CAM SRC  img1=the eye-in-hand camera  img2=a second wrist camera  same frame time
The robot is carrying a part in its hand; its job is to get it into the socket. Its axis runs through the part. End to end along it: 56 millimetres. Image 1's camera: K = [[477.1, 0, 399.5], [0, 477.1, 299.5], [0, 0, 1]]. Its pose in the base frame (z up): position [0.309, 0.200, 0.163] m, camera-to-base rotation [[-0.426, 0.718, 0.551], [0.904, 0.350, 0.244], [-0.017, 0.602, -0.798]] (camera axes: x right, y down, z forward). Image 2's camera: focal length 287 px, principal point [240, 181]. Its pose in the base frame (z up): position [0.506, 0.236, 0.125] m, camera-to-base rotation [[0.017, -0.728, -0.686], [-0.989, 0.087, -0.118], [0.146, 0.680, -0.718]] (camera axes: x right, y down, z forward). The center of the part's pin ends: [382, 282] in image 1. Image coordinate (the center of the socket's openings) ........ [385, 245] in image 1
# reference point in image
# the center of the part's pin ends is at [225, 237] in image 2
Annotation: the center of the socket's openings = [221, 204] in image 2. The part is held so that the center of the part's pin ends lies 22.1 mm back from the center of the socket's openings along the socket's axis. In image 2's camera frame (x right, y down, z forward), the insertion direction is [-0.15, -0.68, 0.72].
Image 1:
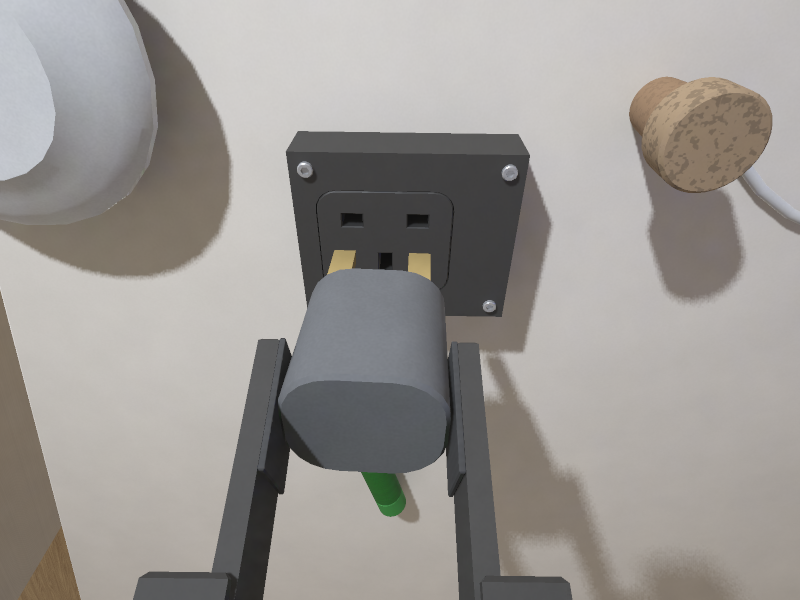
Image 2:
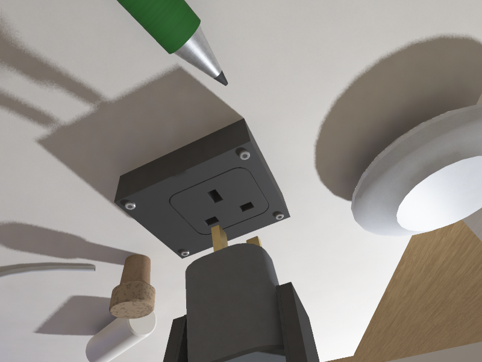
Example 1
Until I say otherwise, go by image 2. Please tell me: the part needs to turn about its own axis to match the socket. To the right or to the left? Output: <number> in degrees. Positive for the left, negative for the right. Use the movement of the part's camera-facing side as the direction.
1
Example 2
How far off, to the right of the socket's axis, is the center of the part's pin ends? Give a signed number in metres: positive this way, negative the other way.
0.000
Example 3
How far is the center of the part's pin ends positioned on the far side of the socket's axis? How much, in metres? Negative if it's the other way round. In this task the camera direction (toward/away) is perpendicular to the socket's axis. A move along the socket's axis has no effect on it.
0.000
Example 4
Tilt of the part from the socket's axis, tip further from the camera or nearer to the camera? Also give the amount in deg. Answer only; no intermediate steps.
Further, 1°
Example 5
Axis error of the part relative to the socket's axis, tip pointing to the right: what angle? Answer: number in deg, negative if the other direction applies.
-1
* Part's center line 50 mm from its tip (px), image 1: [366, 409]
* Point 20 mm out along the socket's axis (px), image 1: [382, 278]
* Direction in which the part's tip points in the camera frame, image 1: [0.04, -0.60, 0.80]
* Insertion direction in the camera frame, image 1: [0.02, -0.60, 0.80]
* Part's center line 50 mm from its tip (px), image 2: [243, 350]
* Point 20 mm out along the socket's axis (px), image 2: [225, 234]
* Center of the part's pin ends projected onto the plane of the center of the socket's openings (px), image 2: [221, 204]
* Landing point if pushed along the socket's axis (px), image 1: [385, 246]
